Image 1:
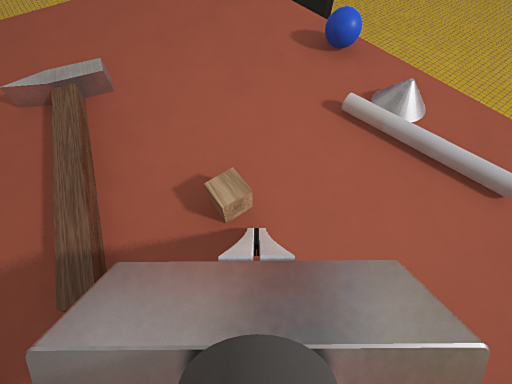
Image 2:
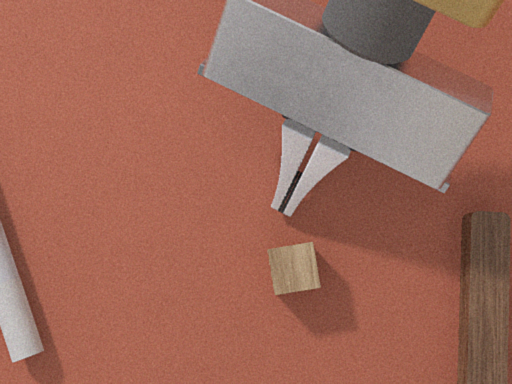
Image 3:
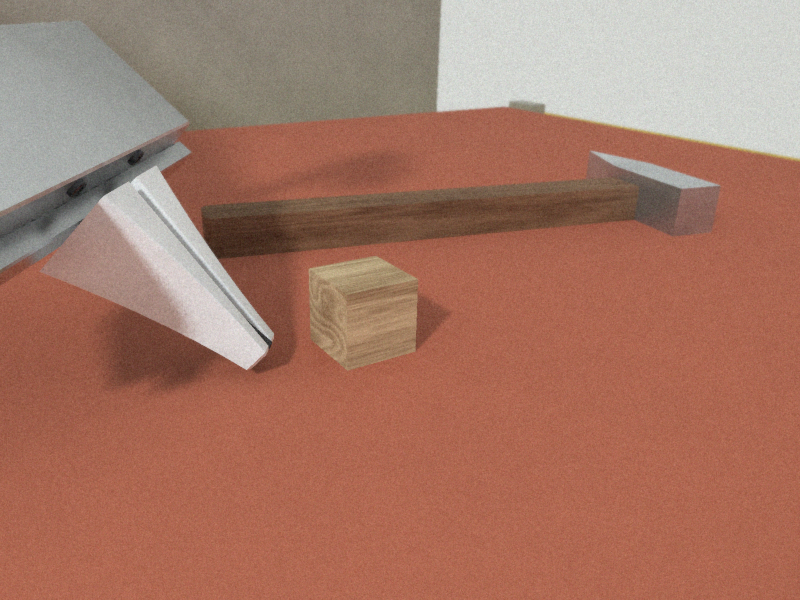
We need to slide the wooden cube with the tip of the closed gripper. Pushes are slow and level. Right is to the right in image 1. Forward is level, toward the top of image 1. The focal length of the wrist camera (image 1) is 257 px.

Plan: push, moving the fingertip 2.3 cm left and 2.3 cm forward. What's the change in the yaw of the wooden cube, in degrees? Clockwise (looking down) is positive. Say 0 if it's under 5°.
42

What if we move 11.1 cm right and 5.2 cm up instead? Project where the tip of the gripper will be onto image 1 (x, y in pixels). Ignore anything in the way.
(483, 190)
